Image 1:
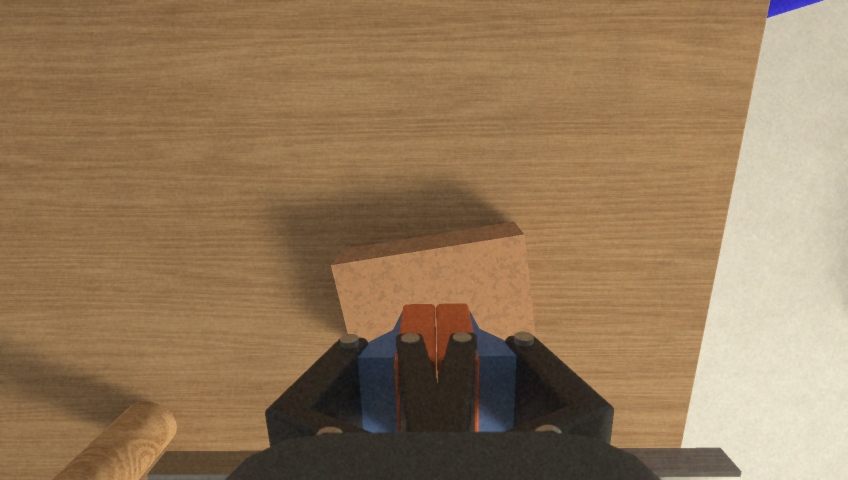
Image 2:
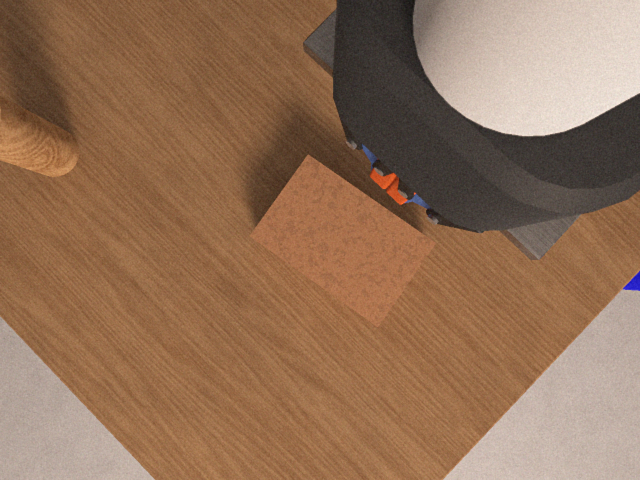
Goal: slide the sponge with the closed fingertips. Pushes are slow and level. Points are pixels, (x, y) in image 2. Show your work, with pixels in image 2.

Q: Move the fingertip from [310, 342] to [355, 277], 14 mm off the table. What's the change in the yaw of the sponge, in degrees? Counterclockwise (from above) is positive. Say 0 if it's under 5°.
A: Center of mass: [341, 240]
Looking along the push, its line passes 22 mm right of the center of mass.
Pushing on the right turns it counterclockwise.
Answer: 12
